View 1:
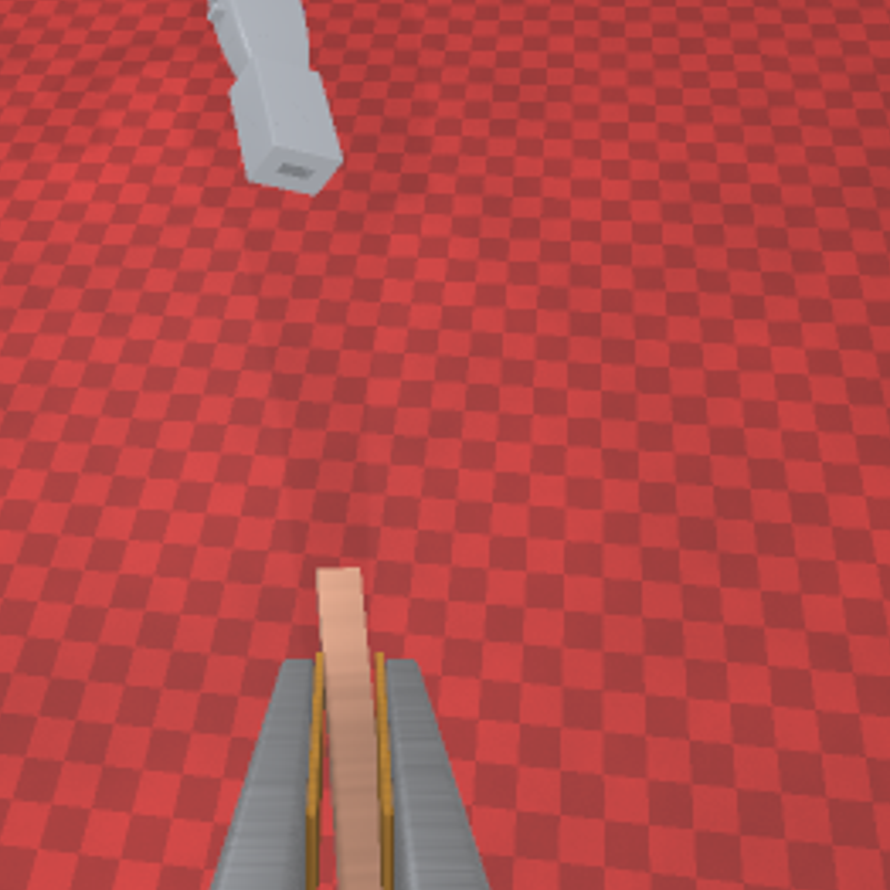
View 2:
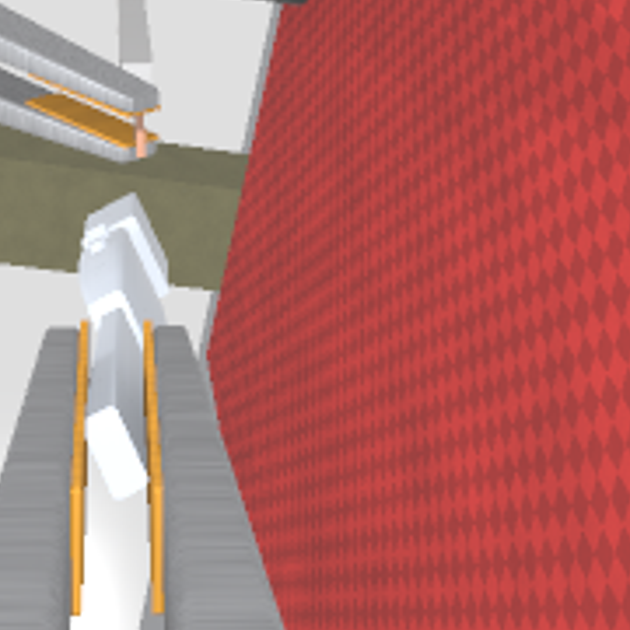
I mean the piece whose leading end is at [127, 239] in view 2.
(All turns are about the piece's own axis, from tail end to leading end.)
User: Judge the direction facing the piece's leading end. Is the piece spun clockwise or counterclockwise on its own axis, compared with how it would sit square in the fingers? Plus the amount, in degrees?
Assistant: clockwise, 26 degrees

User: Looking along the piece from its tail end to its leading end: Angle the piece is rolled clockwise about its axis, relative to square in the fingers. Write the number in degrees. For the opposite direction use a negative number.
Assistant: -26
